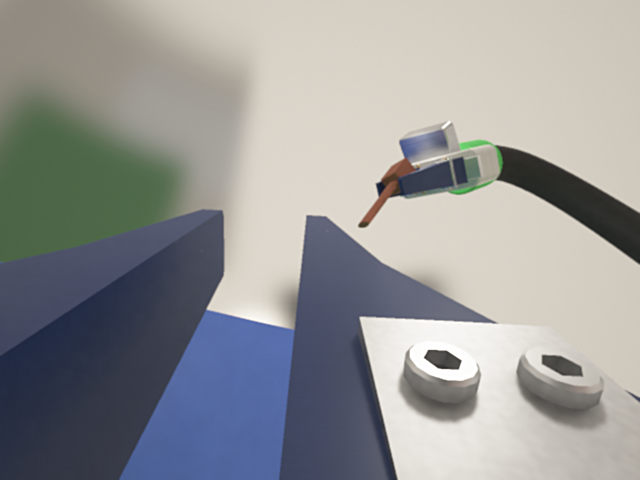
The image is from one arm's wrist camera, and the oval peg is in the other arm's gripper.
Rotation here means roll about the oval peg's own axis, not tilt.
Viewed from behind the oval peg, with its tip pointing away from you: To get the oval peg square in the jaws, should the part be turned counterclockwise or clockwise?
counterclockwise
